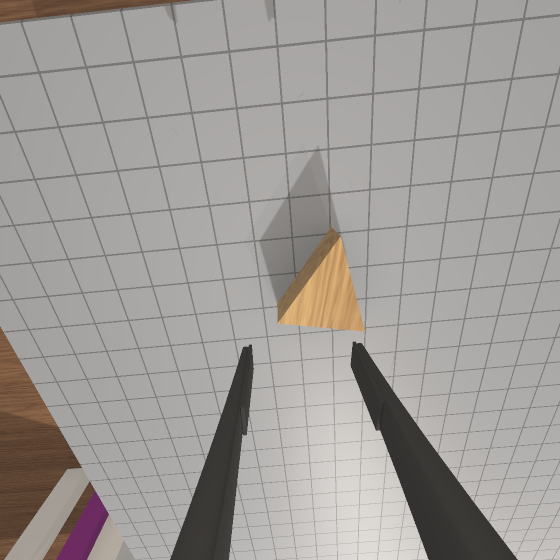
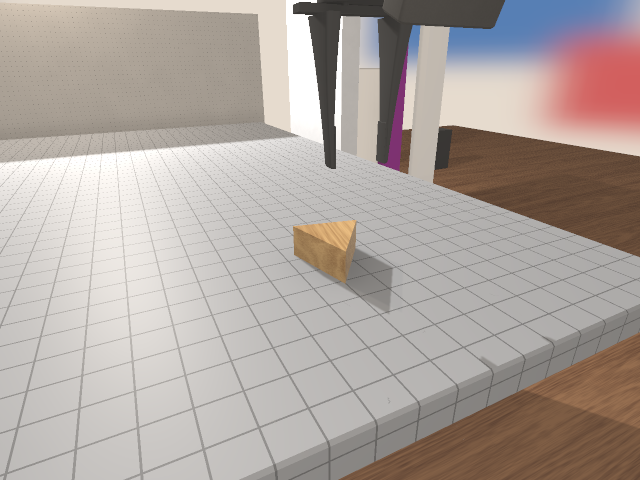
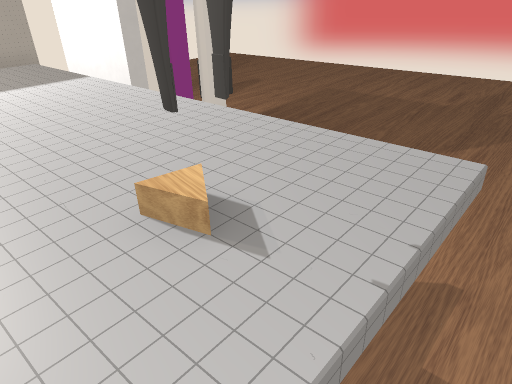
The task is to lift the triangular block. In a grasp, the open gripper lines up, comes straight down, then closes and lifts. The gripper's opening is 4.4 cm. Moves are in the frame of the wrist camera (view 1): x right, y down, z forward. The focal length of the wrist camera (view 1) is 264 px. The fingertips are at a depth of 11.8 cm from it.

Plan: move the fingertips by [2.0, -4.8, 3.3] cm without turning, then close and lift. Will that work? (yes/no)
no

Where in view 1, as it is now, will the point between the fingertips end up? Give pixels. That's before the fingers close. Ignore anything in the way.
[332, 255]

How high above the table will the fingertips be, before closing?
3.8 cm

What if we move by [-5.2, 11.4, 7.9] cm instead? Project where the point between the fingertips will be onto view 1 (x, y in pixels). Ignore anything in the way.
[224, 477]

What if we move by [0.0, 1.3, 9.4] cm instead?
[292, 338]
